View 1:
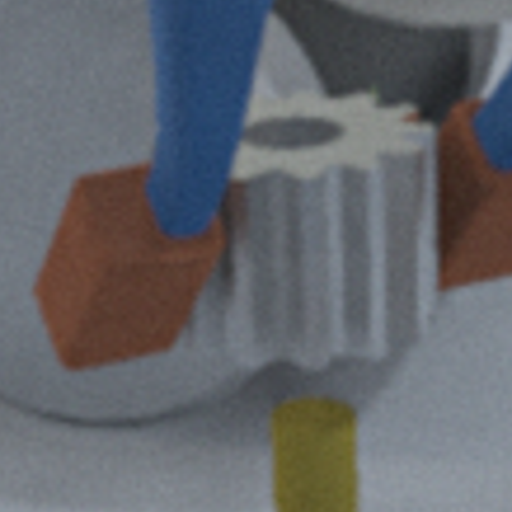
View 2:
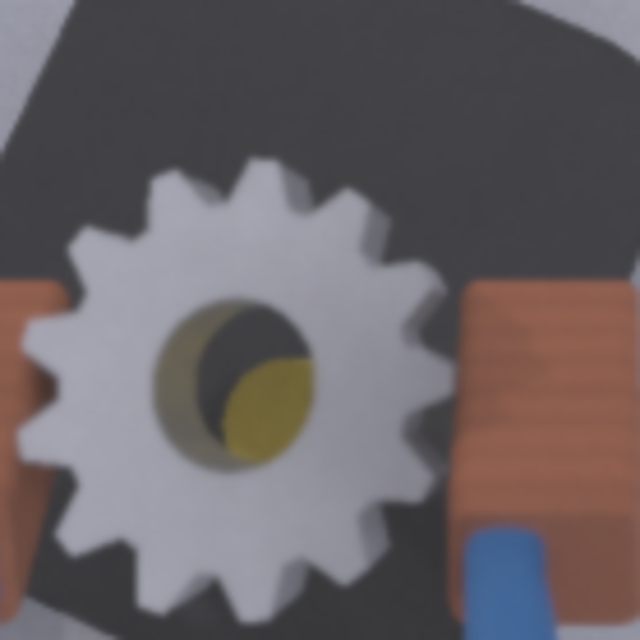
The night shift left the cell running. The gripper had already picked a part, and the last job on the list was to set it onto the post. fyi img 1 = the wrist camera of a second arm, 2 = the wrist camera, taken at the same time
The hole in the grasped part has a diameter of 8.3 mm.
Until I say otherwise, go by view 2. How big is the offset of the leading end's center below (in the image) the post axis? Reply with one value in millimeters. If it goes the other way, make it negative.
-2.3
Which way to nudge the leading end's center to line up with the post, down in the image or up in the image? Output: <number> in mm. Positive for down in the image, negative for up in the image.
+2.3
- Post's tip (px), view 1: (313, 414)
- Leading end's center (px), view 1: (297, 315)
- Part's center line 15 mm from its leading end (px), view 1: (291, 134)
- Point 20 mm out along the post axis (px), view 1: (306, 177)
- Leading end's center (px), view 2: (269, 382)
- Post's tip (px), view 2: (283, 422)
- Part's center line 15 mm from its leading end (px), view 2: (234, 384)
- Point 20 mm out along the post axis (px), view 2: (239, 433)
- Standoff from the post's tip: 7.7 mm
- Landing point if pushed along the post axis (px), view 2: (284, 380)
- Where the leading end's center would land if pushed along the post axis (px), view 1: (300, 404)
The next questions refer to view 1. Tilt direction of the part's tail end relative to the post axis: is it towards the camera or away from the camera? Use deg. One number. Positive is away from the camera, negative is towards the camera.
0
